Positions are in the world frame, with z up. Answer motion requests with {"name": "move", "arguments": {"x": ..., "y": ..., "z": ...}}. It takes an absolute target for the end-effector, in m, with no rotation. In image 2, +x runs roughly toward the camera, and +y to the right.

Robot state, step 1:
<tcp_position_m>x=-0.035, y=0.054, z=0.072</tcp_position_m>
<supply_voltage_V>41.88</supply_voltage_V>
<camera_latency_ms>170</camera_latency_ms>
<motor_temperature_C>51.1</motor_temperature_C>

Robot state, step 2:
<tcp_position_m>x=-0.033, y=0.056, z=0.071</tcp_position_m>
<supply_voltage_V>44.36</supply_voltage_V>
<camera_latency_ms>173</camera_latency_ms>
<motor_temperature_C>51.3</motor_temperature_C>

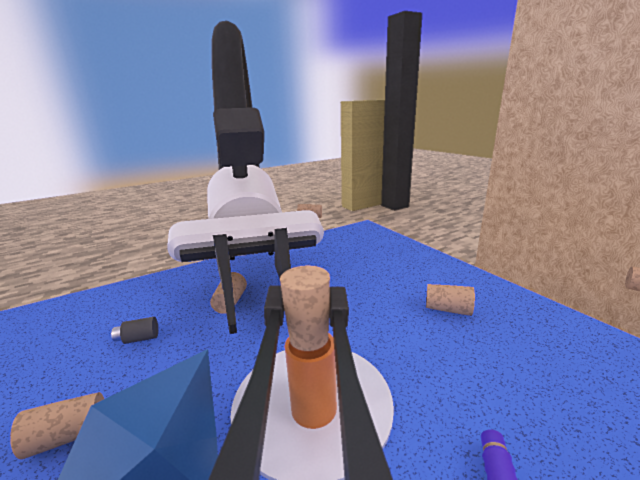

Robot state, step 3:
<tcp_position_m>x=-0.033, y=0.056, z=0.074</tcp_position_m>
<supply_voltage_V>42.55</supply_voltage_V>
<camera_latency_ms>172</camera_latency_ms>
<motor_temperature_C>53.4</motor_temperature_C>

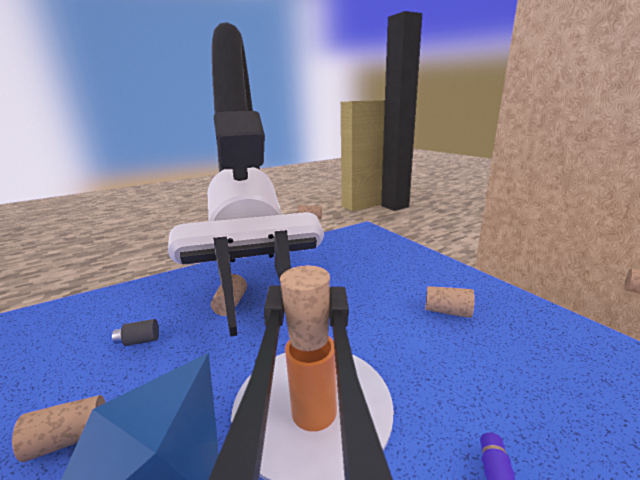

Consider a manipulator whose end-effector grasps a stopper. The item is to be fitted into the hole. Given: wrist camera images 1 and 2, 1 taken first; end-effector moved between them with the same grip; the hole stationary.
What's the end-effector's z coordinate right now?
0.074 m

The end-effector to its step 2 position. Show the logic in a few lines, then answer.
Now at x=-0.033, y=0.056, z=0.074
Move by x=0.000, y=0.000, z=-0.003
x: -0.033 + 0.000 = -0.033
y: 0.056 + 0.000 = 0.056
z: 0.074 - 0.003 = 0.071
=> {"name": "move", "arguments": {"x": -0.033, "y": 0.056, "z": 0.071}}

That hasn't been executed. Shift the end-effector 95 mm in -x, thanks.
{"name": "move", "arguments": {"x": -0.128, "y": 0.056, "z": 0.074}}

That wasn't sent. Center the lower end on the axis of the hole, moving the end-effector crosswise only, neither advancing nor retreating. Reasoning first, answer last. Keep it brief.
Now at x=-0.033, y=0.056, z=0.074
Move by x=-0.002, y=0.000, z=0.000
x: -0.033 - 0.002 = -0.035
y: 0.056 + 0.000 = 0.056
z: 0.074 + 0.000 = 0.074
=> {"name": "move", "arguments": {"x": -0.035, "y": 0.056, "z": 0.074}}
